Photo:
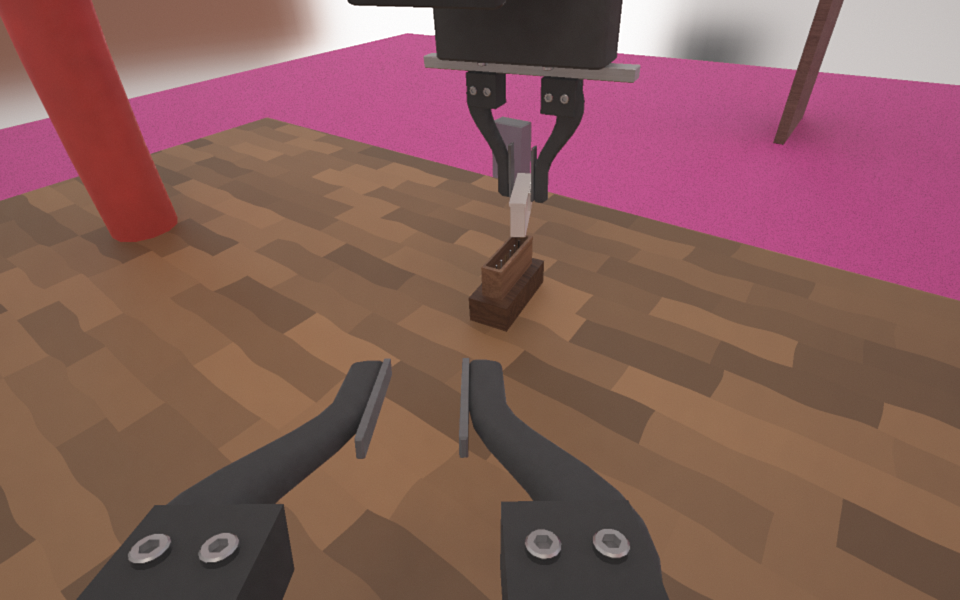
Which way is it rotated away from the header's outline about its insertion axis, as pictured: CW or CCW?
CCW
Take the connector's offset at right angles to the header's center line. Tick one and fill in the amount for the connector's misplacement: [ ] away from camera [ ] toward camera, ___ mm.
Away from camera, 14 mm
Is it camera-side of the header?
No.
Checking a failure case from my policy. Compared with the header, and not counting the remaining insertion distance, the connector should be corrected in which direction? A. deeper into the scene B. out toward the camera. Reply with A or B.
B
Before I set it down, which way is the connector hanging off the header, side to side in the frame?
Right
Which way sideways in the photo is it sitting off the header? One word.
right
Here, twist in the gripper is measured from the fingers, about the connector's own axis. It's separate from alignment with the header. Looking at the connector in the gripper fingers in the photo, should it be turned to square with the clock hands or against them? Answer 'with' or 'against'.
with
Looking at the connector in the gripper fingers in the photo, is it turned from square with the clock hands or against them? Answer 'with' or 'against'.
against
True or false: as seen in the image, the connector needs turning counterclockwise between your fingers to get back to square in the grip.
False
